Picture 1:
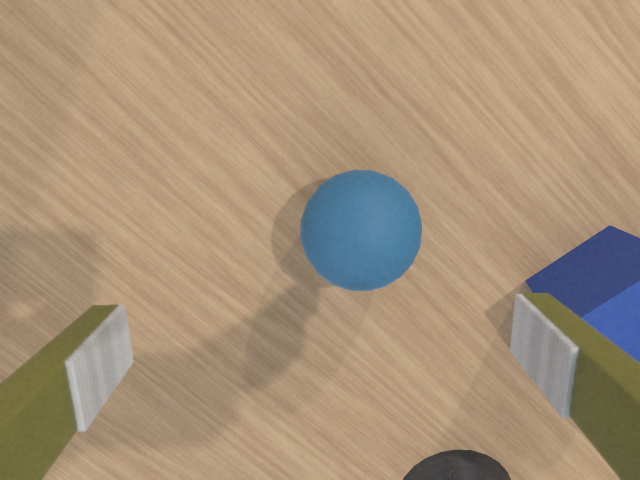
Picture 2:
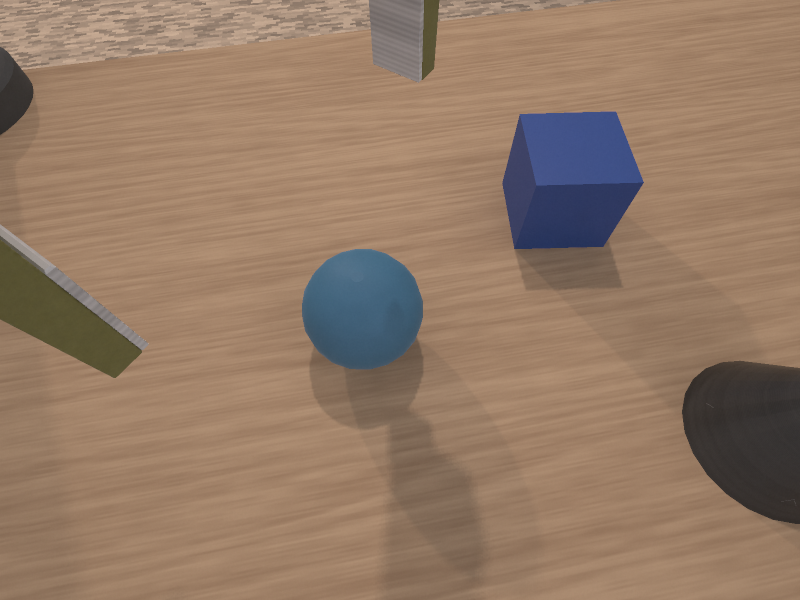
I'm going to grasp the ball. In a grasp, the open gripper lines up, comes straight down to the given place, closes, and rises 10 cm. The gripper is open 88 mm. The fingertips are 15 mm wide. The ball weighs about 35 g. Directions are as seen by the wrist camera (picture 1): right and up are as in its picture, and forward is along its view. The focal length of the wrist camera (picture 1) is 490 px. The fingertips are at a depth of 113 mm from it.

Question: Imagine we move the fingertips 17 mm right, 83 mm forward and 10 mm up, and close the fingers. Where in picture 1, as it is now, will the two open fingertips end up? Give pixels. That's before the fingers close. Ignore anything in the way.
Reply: (252, 268) and (472, 262)

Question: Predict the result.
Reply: It's held firmly, and lifts cleanly.
